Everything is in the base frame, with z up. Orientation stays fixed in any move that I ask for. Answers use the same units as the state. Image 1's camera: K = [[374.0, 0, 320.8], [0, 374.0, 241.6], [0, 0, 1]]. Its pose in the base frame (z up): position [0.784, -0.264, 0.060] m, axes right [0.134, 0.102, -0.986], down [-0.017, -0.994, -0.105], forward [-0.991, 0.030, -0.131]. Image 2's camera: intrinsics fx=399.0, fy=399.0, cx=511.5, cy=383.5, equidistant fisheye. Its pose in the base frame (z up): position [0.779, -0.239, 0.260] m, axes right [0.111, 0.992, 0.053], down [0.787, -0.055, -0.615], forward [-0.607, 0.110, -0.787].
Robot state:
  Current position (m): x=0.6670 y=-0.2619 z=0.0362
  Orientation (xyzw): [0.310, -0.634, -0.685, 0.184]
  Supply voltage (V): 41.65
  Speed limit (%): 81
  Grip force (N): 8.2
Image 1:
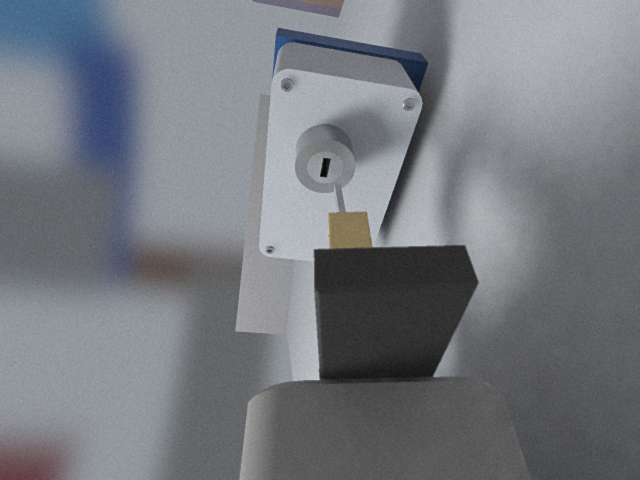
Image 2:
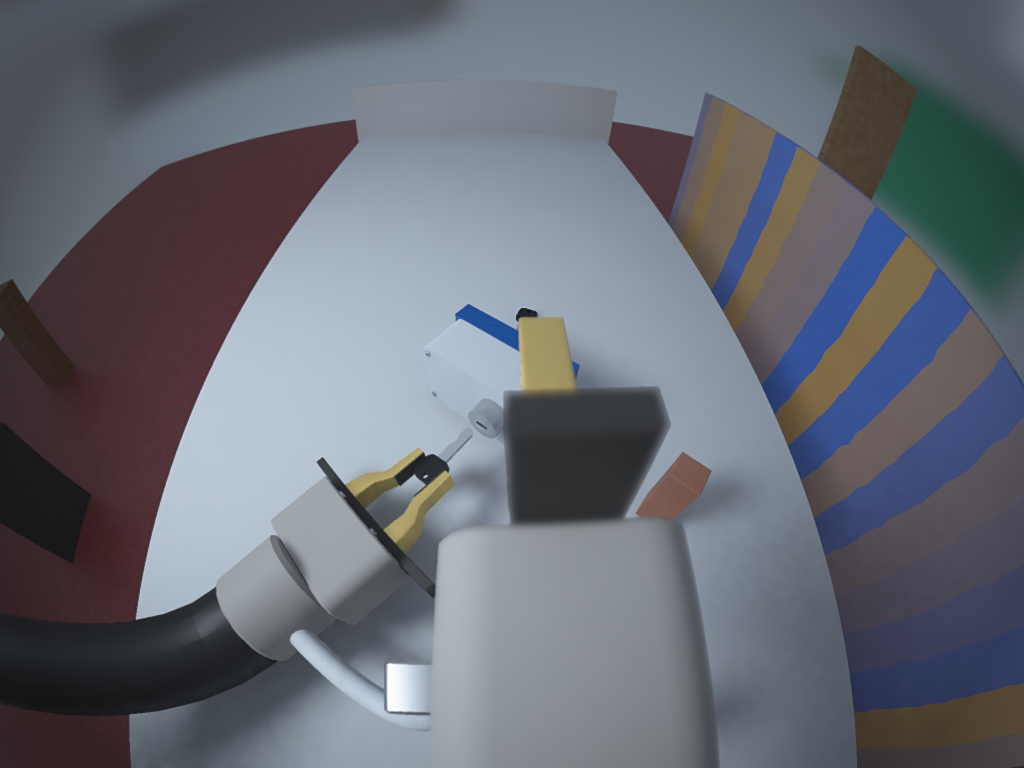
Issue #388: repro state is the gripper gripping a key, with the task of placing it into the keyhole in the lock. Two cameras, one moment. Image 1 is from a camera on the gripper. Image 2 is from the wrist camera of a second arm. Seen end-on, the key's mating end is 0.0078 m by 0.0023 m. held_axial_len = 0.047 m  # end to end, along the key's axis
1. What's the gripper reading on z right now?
0.0362 m
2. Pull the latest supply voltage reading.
41.65 V
